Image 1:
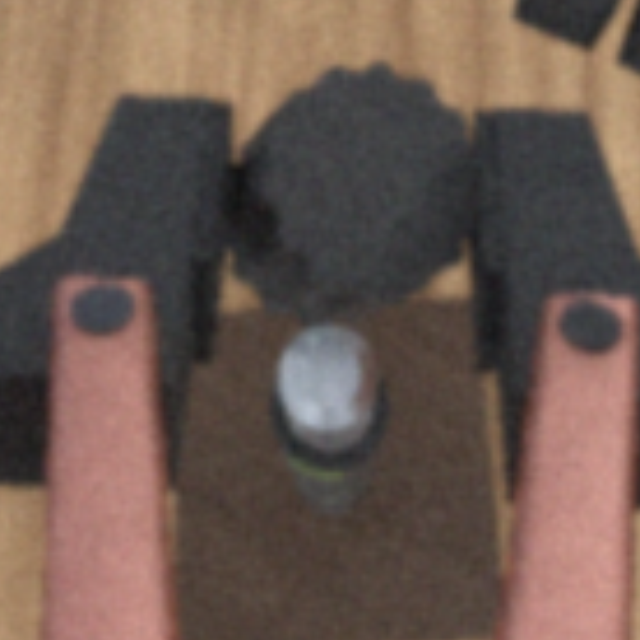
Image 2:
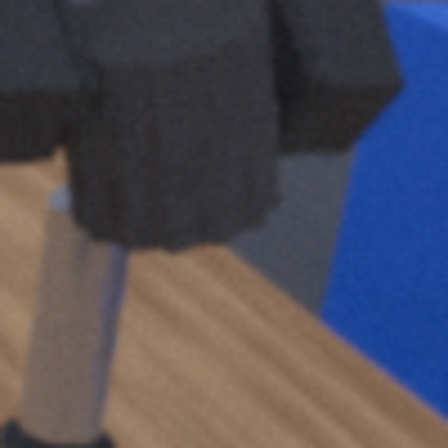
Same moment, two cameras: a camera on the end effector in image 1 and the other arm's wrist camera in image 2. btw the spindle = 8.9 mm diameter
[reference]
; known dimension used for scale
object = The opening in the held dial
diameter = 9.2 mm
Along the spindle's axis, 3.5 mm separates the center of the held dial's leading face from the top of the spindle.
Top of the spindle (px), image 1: (328, 374)
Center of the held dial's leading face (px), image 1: (317, 218)
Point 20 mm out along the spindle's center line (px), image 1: (327, 343)
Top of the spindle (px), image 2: (94, 188)
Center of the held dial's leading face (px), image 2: (175, 203)
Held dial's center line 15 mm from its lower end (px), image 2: (159, 52)
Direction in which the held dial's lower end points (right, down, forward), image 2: [0.16, 0.87, 0.47]
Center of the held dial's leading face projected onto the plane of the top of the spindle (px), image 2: (169, 239)
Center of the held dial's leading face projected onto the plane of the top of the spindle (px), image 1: (318, 226)
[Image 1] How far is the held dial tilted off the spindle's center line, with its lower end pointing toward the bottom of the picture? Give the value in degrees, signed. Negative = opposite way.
-1
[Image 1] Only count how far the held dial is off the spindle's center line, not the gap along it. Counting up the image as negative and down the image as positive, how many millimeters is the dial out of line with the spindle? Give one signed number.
-13.0 mm
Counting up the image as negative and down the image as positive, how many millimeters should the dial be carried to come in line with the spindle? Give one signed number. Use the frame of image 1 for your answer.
+13.0 mm
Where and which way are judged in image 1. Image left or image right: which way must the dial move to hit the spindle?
Image right
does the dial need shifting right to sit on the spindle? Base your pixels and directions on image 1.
yes
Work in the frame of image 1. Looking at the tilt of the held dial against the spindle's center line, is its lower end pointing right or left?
Left
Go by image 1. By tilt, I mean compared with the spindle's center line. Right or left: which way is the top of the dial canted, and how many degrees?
Right, 16 degrees
